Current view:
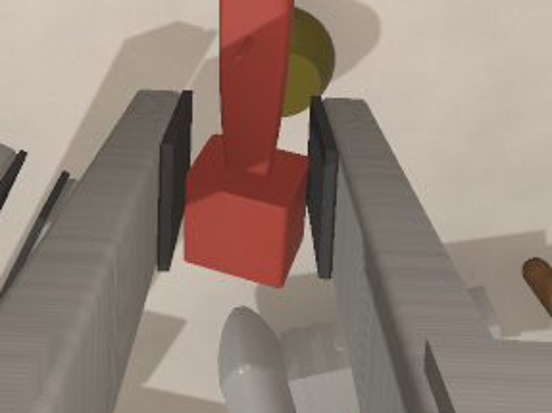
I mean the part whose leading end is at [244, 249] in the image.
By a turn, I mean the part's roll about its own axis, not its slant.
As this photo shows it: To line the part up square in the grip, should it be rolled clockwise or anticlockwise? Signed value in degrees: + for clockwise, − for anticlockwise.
-18

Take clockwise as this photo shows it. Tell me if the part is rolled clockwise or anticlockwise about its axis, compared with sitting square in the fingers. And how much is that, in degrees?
18 deg clockwise

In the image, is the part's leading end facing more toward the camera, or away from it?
Away

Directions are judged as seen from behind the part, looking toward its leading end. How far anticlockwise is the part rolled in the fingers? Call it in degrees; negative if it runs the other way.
-18

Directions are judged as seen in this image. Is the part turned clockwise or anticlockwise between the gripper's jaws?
Clockwise
